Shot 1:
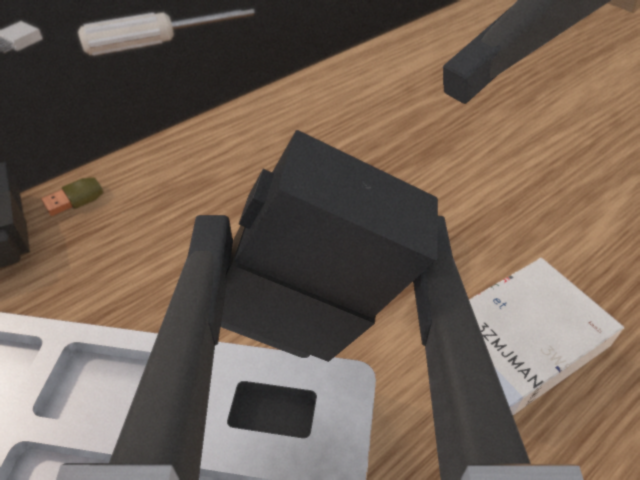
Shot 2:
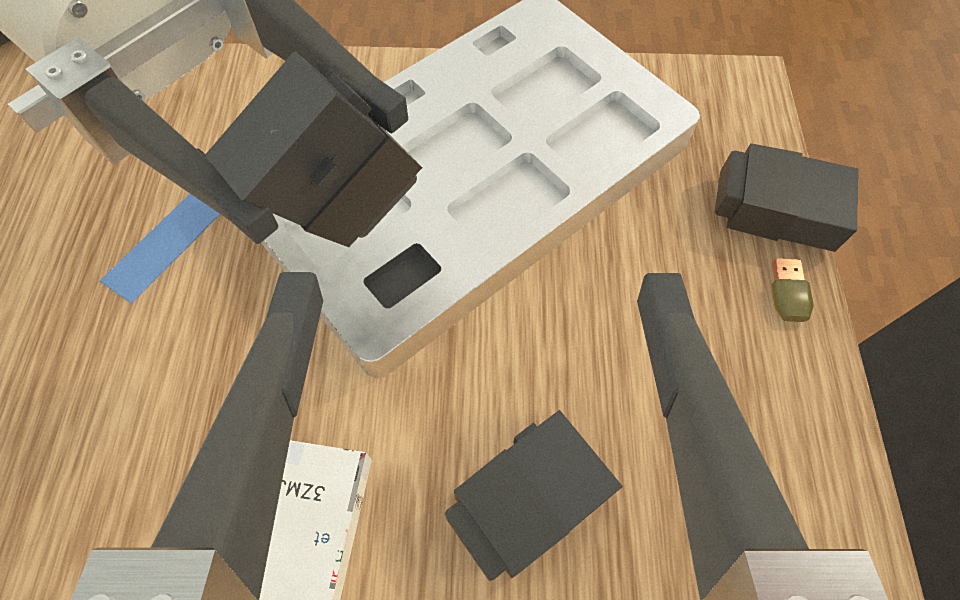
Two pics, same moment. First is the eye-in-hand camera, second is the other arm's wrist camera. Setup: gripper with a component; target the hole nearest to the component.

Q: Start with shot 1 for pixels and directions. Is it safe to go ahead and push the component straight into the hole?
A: Not yet. Tilt the component's back end 24.0 degrees left and 8.9 degrees away from the camera, pivoting on its bottom. Move the component 1.9 mm left and 1.7 mm away from the camera. Then push it straight in.
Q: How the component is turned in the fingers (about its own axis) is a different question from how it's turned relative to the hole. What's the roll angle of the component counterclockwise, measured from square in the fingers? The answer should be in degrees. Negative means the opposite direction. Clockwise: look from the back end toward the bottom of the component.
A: -9.6
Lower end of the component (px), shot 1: (266, 318)
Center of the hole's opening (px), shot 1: (272, 408)
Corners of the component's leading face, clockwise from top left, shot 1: (229, 278), (314, 313), (305, 359), (214, 324)
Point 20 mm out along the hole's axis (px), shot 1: (269, 382)
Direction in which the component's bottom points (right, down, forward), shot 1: [-0.43, 0.56, 0.71]
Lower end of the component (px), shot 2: (377, 194)
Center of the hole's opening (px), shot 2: (402, 275)
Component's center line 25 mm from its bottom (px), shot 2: (338, 169)
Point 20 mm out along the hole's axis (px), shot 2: (397, 251)
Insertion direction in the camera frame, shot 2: [-0.01, 0.43, 0.90]
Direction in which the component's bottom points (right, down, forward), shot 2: [0.32, 0.15, 0.94]
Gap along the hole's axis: 60.6 mm
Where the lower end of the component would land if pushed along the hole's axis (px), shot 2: (396, 276)
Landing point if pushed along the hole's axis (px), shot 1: (278, 411)
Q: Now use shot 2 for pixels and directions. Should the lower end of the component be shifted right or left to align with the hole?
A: Right
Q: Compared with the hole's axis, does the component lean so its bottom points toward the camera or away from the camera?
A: Away
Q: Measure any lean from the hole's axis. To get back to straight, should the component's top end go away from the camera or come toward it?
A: Away
